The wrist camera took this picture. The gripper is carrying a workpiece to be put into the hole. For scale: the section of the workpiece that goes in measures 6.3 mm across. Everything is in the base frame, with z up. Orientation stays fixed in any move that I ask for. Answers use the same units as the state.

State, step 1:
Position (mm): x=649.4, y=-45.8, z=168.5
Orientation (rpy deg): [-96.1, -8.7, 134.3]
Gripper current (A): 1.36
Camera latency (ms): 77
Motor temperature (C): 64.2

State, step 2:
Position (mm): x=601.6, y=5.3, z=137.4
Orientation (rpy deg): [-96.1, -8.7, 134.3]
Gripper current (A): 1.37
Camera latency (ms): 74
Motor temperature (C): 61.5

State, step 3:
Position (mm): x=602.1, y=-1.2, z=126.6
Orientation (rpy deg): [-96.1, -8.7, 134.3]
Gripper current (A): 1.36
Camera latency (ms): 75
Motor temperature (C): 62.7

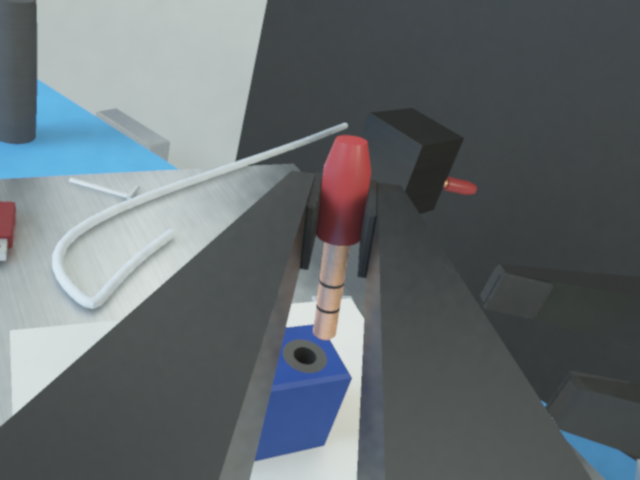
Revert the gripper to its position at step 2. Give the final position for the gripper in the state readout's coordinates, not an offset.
x=601.6, y=5.3, z=137.4

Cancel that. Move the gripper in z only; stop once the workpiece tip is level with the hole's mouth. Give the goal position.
x=602.1, y=-1.2, z=118.5

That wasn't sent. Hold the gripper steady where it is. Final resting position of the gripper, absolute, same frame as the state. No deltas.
x=602.1, y=-1.2, z=126.6

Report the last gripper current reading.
1.36 A
